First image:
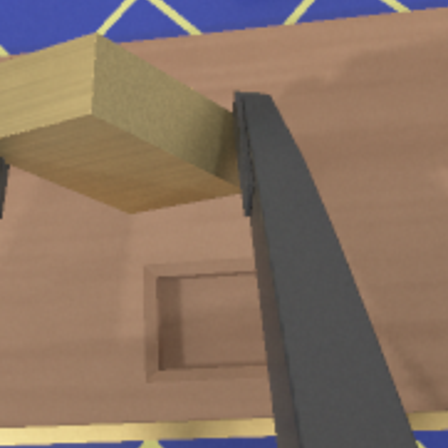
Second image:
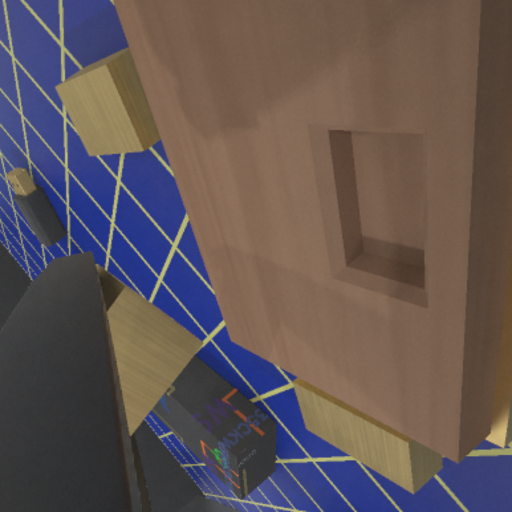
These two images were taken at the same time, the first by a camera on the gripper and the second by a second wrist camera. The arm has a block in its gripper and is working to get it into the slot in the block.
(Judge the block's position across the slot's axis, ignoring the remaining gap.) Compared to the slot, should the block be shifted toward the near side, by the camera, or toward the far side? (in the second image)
Toward the near side, 13.7 mm.
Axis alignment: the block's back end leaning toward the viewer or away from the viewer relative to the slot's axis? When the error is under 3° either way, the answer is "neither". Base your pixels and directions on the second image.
Away
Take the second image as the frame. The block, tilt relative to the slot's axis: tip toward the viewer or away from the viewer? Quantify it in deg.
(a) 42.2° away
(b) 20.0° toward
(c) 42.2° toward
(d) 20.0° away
b
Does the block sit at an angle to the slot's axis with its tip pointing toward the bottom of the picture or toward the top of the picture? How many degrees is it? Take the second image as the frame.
15.0° up
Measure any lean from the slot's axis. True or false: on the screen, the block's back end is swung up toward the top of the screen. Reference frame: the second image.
False
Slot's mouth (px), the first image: [227, 317]
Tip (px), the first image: [187, 168]
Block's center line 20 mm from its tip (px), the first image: [102, 126]
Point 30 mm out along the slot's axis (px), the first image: [196, 294]
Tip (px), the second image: [152, 304]
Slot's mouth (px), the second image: [369, 218]
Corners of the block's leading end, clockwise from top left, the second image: [96, 263], [172, 318], [203, 342], [125, 286]
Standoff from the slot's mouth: 31.1 mm
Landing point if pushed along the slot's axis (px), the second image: [284, 203]
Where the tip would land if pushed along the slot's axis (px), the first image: [219, 210]
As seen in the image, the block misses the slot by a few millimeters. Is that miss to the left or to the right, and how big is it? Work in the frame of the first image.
To the left, 0.8 mm
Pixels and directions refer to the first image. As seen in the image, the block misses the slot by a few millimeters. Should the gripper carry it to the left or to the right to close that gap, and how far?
To the right, 0.8 mm
